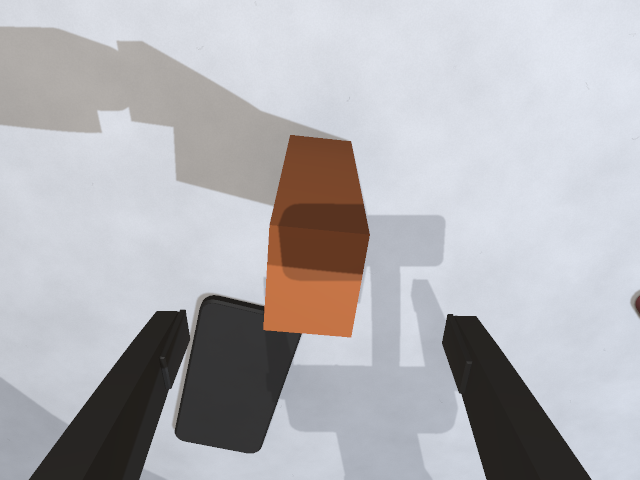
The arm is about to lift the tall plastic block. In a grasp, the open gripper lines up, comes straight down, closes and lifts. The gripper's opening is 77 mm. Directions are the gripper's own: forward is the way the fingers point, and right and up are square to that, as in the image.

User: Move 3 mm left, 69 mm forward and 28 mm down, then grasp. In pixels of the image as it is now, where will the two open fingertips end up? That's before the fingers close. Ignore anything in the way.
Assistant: (229, 276) and (394, 278)

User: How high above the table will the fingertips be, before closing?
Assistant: 72 mm

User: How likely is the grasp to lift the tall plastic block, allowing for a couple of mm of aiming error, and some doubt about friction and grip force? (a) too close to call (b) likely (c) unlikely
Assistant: b
